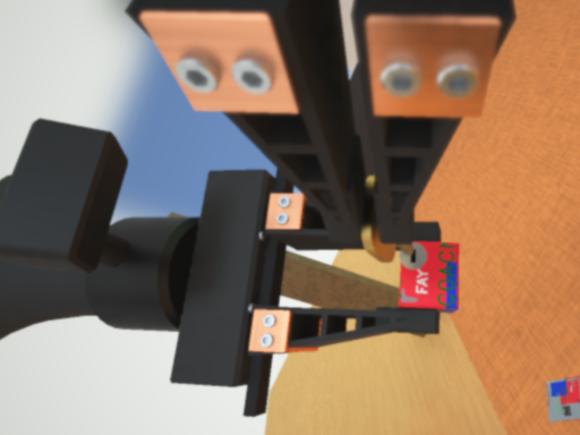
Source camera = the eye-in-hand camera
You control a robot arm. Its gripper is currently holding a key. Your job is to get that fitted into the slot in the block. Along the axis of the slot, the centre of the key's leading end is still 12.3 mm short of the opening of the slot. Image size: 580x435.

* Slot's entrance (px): [413, 255]
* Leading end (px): [411, 250]
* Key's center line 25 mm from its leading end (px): [392, 231]
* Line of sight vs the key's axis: 21°
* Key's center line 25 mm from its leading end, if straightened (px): [412, 234]
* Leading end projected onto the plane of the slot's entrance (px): [410, 256]
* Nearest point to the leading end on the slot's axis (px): [413, 249]
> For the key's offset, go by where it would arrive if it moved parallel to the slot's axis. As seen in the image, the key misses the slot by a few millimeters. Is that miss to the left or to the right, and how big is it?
To the left, 1.0 mm
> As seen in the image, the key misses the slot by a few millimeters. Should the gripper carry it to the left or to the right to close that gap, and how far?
To the right, 1.0 mm
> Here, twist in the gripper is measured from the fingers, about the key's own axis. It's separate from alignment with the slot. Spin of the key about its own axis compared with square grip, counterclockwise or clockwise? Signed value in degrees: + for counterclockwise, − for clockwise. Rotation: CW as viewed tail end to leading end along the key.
0
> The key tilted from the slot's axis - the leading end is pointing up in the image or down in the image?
Down
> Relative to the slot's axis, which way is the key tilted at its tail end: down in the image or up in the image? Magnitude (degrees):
3° up
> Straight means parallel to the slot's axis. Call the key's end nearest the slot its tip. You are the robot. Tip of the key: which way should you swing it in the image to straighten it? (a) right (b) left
b
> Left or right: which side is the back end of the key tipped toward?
Left
